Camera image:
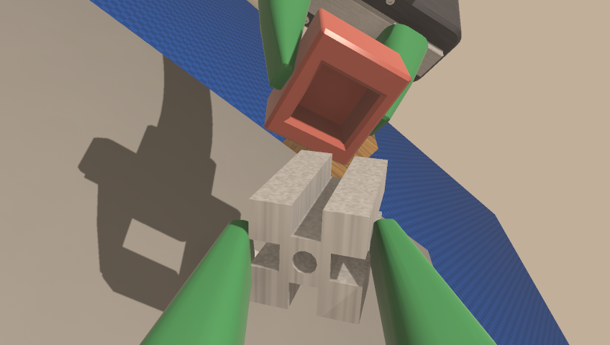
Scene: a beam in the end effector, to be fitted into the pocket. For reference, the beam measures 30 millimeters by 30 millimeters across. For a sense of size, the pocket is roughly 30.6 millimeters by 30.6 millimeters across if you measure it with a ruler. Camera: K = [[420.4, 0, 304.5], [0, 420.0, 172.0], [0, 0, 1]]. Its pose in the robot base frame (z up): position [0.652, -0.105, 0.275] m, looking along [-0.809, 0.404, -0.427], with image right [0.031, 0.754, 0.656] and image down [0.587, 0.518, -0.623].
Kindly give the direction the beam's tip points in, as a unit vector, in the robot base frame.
[-0.91, 0.41, -0.02]
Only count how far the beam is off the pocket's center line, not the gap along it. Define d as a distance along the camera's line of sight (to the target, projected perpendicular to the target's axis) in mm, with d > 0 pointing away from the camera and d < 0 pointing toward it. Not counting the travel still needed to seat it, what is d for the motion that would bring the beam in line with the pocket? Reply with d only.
-2.7
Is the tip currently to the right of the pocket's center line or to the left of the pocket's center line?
Left
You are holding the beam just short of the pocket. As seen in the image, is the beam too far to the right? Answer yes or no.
No
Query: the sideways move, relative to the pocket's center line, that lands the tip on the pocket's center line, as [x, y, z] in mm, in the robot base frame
[0.1, -0.7, 3.4]
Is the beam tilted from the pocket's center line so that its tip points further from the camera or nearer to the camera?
Further
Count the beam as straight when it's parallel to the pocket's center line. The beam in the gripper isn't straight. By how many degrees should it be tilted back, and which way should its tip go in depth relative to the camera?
21°, tip toward the camera
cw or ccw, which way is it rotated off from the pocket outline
ccw
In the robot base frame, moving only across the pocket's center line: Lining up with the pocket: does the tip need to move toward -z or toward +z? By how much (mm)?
3.4 mm +z
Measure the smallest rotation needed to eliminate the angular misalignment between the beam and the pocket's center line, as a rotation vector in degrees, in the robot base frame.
[1, 3, 24]
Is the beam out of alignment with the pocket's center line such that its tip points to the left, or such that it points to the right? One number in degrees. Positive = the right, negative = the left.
+13
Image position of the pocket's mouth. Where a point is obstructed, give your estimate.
(334, 108)
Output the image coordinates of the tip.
(340, 195)
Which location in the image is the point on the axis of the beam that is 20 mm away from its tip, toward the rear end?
(328, 218)
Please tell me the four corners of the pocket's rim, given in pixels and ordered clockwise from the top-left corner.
(323, 65), (381, 97), (344, 146), (289, 120)
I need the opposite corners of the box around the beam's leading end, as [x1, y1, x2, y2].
[298, 149, 387, 240]
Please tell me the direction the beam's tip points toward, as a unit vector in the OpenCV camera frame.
[0.27, -0.31, 0.91]
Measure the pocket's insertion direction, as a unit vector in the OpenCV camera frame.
[-0.01, -0.60, 0.80]
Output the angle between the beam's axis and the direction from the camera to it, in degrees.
24
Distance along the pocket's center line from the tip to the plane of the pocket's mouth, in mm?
57.7 mm
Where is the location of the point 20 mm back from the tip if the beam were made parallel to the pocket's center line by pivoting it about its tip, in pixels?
(345, 236)
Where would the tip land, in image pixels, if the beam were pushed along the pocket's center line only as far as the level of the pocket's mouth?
(330, 114)
